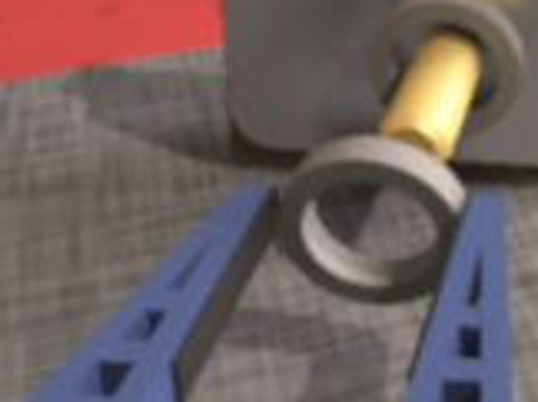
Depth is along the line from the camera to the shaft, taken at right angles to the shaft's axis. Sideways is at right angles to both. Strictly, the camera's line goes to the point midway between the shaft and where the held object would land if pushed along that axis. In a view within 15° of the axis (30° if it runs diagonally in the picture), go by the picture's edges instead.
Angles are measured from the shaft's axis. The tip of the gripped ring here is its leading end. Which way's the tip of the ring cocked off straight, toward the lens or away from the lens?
Toward
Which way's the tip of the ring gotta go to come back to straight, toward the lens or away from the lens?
Away
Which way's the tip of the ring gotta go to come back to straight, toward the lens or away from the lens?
Away
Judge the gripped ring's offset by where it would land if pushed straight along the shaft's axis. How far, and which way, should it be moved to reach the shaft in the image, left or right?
0.9 mm right
